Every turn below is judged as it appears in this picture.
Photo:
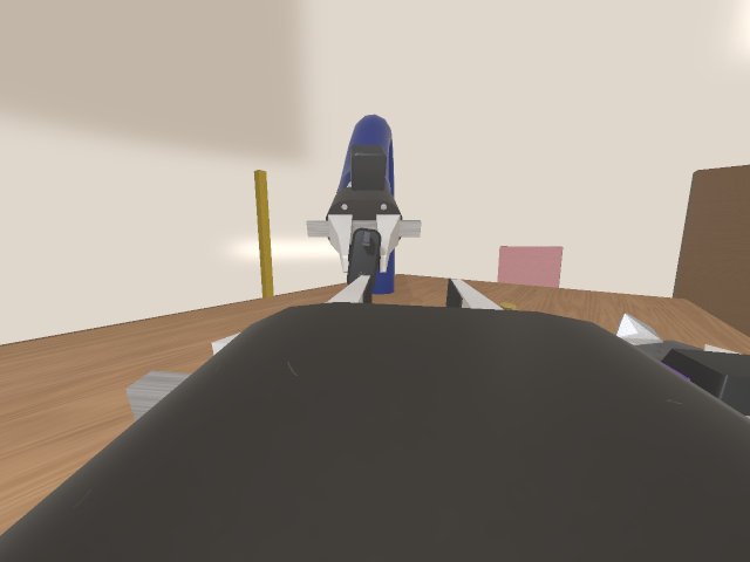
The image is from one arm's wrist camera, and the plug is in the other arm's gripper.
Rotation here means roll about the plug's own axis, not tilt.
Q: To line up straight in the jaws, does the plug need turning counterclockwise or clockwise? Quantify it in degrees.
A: Counterclockwise, 8°
